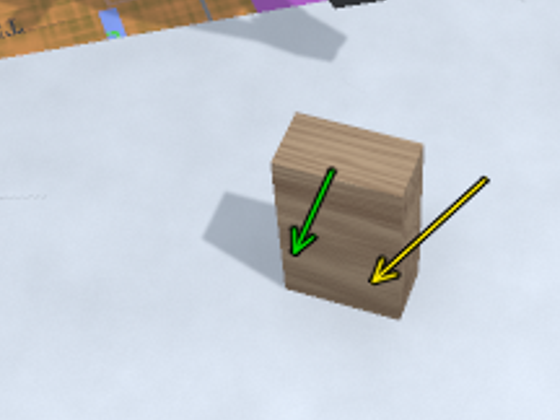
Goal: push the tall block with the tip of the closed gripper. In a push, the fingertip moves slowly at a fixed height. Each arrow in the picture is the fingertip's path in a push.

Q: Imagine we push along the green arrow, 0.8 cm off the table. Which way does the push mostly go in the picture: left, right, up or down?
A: down

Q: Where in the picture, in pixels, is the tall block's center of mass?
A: (350, 221)

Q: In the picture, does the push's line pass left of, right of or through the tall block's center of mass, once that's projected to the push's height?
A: Left of it

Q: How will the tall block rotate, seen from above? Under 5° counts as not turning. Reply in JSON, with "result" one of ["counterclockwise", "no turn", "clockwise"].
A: {"result": "counterclockwise"}
